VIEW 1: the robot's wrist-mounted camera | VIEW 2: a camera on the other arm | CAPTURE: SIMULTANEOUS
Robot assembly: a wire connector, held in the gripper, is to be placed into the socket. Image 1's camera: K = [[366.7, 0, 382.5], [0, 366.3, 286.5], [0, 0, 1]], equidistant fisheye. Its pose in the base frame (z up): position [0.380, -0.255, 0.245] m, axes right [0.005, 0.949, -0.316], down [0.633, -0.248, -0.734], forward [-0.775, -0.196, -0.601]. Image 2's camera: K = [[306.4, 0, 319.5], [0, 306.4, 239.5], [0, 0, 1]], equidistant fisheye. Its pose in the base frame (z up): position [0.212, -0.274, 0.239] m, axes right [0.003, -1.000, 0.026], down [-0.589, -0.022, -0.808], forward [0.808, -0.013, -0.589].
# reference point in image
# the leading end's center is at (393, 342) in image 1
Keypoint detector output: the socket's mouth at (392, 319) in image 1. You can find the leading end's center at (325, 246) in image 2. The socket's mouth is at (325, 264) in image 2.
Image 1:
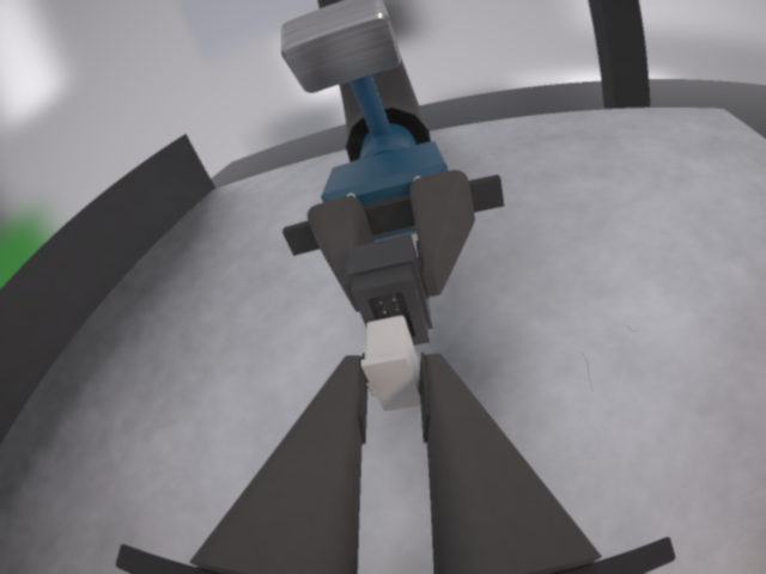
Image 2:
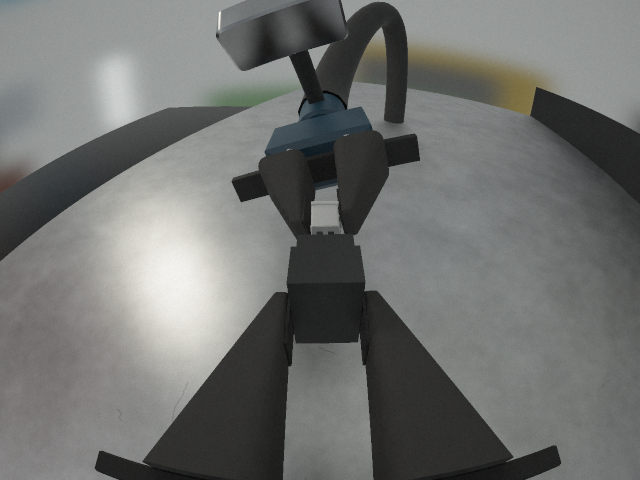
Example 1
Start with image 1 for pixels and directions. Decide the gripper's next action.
It's lined up and straight, so guide it straight in.

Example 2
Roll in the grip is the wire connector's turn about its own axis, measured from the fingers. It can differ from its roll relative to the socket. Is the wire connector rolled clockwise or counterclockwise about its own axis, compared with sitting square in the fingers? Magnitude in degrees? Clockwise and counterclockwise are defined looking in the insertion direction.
counterclockwise, 13.8°
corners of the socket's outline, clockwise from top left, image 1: (366, 299), (402, 291), (416, 337), (384, 343)
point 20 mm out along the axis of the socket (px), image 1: (393, 367)
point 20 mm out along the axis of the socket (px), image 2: (325, 231)
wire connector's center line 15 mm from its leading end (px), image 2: (325, 224)
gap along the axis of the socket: 10.2 mm
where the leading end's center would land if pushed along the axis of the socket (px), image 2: (325, 264)
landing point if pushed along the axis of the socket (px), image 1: (392, 319)
